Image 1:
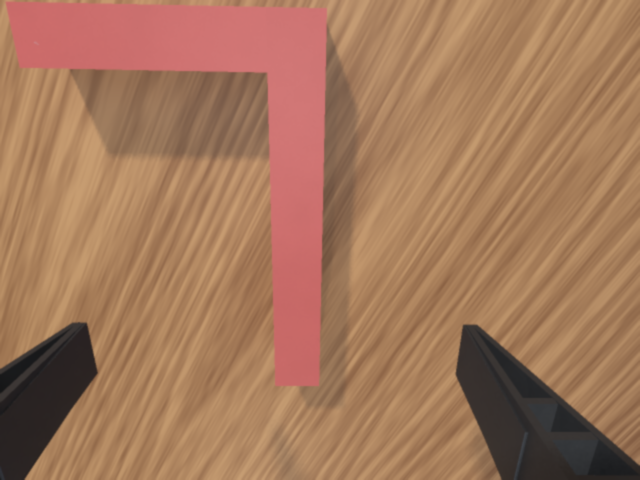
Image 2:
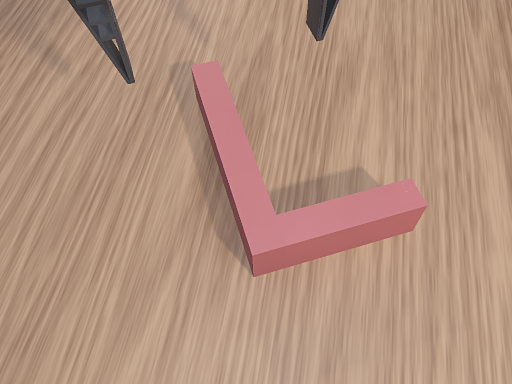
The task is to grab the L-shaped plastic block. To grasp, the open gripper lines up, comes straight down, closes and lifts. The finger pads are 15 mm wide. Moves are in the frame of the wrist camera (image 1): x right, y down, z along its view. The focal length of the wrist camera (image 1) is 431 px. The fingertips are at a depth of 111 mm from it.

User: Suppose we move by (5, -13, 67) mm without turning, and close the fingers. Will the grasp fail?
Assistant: No

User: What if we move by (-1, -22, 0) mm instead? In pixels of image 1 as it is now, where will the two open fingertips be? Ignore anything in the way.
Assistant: (88, 262) and (454, 264)

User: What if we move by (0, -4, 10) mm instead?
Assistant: (110, 326) and (446, 328)

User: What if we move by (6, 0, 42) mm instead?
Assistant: (171, 318) and (436, 319)

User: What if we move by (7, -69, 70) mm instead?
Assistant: (196, 141) and (420, 143)

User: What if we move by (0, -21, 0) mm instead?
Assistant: (92, 266) and (458, 269)

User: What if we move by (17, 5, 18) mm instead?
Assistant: (183, 347) and (496, 349)
